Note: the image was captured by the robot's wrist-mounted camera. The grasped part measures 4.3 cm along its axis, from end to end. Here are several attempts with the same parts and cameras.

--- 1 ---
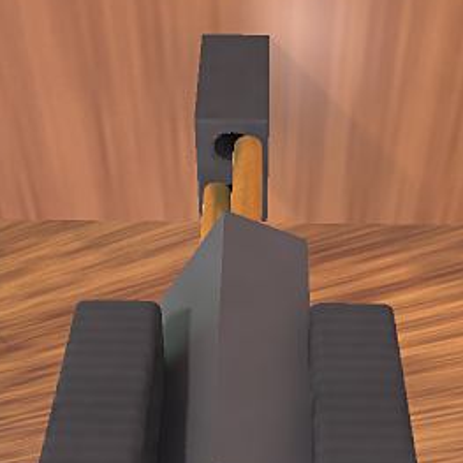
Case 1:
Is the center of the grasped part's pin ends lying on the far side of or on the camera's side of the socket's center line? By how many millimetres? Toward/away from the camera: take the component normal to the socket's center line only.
2 mm to the camera's side
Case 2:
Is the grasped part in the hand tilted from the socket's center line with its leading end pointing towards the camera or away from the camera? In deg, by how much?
0.0°
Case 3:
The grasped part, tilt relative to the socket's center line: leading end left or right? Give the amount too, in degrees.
0.0°
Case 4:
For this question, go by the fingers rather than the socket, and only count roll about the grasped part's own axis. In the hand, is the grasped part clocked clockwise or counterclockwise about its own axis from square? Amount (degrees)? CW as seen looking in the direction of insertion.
26.9° clockwise
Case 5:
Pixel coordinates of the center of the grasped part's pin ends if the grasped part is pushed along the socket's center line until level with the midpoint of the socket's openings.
(232, 164)
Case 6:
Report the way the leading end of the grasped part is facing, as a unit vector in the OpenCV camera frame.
[0.01, -0.70, 0.71]
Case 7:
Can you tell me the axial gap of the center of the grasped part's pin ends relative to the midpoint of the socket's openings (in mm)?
1

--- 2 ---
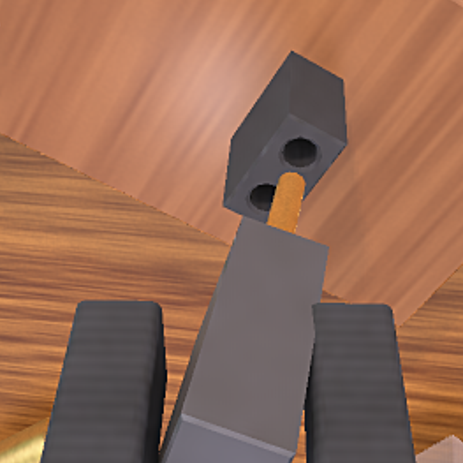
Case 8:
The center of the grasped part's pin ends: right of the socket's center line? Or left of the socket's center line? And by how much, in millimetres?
0 mm
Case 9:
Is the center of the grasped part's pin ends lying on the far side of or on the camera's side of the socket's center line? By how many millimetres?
0 mm
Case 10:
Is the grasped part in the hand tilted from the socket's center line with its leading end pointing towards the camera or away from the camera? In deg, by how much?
3.8° away
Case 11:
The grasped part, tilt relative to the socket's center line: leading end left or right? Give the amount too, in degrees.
6.4° right
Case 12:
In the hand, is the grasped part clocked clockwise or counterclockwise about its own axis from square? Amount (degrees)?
17.2° clockwise
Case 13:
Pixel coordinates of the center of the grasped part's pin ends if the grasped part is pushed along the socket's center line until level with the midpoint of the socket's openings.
(282, 176)
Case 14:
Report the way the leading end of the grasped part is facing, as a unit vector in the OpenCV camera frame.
[0.16, -0.53, 0.83]
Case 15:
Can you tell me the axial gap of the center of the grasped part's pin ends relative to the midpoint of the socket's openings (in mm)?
7

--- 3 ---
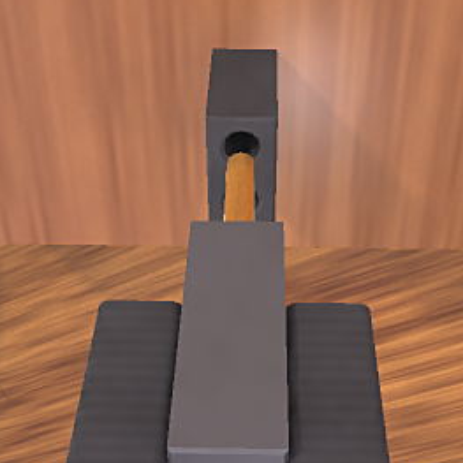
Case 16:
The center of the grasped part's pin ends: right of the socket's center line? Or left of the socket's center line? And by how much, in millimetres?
0 mm
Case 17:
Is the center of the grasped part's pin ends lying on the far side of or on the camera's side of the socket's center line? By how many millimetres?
0 mm
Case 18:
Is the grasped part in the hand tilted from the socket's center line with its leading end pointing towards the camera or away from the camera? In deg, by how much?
0.0°
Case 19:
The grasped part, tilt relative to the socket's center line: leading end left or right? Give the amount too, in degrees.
0.0°
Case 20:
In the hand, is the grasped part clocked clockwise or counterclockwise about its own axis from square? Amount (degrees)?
0.0°
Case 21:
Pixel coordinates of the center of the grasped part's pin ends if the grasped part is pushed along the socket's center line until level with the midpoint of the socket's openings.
(241, 176)
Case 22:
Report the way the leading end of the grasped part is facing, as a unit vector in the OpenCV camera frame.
[0.01, -0.61, 0.79]
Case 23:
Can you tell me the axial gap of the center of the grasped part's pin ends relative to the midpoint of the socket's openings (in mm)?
3

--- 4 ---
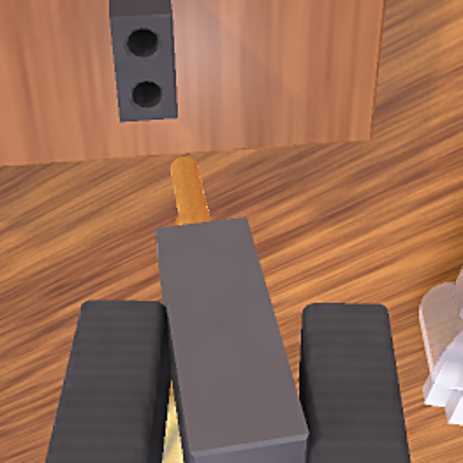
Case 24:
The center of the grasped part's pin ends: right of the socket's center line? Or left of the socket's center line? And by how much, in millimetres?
3 mm right
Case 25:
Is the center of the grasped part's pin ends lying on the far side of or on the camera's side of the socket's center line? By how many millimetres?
3 mm to the far side
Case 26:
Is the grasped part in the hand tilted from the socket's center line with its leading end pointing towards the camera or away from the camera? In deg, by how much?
0.2° away
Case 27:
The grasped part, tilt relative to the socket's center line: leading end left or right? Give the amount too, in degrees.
2.6° left
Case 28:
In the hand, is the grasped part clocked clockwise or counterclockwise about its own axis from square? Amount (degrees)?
1.2° counterclockwise
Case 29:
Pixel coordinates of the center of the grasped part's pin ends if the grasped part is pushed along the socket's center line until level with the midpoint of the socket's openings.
(171, 85)
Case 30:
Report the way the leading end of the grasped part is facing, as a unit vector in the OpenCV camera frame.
[-0.18, -0.59, 0.78]
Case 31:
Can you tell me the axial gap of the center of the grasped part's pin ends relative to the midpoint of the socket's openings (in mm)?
26

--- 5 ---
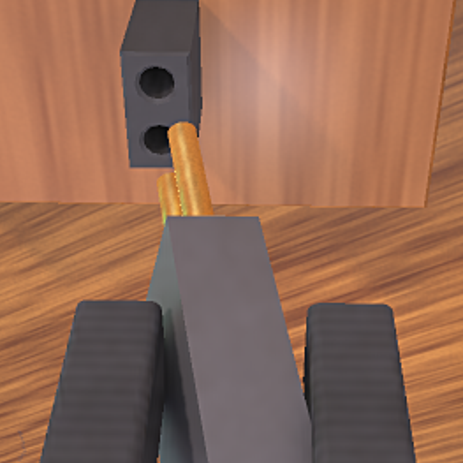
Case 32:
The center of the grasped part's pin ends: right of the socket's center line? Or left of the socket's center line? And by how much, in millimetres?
3 mm right
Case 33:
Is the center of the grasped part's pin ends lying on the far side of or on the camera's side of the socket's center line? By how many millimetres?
1 mm to the camera's side
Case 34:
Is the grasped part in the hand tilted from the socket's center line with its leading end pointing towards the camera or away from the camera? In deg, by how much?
11.9° towards
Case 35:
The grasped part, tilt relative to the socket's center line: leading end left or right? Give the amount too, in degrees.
14.4° left
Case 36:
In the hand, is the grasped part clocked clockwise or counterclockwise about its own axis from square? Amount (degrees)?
13.3° clockwise
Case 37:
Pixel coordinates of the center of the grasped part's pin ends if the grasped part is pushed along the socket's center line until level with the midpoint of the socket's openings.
(183, 112)
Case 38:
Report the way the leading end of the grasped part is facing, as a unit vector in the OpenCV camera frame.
[-0.19, -0.75, 0.63]
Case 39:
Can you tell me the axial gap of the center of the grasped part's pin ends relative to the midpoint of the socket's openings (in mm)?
10

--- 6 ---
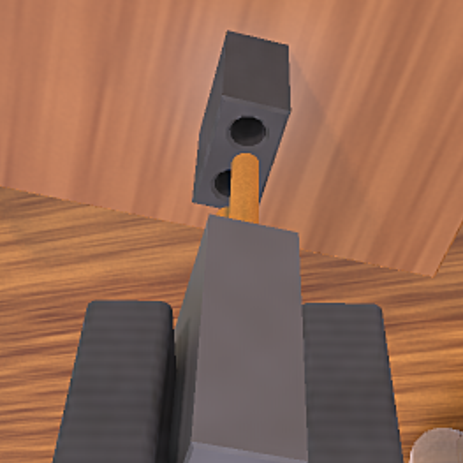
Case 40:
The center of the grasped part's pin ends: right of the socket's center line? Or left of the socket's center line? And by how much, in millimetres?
0 mm
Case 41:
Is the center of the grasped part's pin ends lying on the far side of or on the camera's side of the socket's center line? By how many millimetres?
0 mm
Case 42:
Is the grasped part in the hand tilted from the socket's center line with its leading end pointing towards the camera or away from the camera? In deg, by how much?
0.2° towards
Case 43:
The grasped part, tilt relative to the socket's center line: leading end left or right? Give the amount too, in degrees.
0.1° left
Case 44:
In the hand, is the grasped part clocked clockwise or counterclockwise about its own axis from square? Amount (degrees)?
14.4° clockwise
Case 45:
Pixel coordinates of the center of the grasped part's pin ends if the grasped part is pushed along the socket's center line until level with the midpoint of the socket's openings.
(238, 163)
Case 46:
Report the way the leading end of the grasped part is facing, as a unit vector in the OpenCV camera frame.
[0.01, -0.61, 0.79]
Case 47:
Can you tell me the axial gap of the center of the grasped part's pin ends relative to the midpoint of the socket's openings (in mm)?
6

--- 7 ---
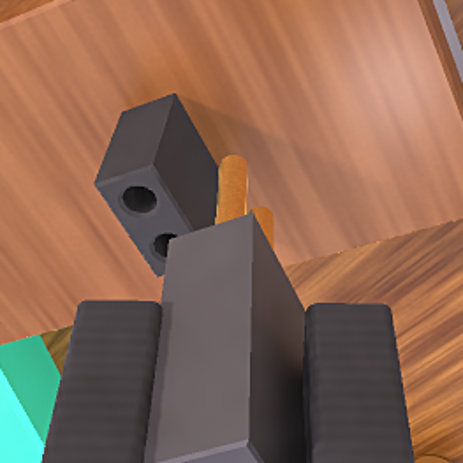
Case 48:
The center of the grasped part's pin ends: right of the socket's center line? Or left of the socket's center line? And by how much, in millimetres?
10 mm right
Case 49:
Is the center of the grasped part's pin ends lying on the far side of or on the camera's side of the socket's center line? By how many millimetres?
10 mm to the camera's side
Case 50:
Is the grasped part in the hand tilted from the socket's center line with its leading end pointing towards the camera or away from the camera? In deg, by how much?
1.5° away
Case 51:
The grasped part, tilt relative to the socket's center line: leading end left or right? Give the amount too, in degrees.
4.6° left
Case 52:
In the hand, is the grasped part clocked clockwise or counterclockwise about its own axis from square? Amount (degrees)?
23.1° counterclockwise
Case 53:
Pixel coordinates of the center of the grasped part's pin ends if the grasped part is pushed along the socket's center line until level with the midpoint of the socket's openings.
(248, 183)
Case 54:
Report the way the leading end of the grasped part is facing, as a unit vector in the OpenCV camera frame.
[0.01, -0.61, 0.79]
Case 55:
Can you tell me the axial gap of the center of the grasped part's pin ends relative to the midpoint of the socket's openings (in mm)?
2

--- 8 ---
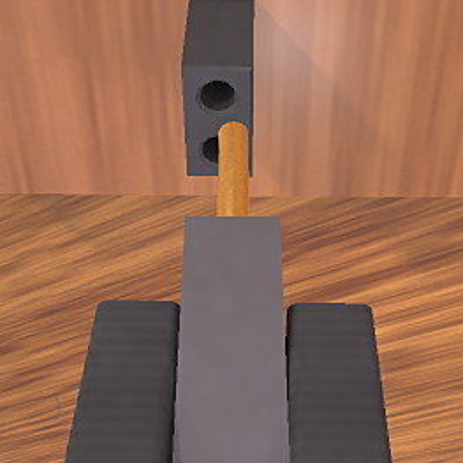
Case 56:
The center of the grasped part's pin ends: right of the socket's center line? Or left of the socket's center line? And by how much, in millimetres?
2 mm right
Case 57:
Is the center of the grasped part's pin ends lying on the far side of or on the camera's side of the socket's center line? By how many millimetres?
1 mm to the camera's side
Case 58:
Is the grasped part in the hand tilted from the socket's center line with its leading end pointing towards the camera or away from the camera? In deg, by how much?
8.0° towards
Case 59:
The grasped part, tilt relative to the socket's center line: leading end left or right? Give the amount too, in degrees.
1.4° left
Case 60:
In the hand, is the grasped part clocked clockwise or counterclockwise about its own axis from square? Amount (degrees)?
0.1° clockwise
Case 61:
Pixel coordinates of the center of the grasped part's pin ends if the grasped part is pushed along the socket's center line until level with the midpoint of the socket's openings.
(235, 118)
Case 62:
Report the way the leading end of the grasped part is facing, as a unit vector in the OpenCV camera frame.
[-0.01, -0.75, 0.66]
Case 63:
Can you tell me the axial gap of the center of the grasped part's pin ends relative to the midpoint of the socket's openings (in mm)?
7
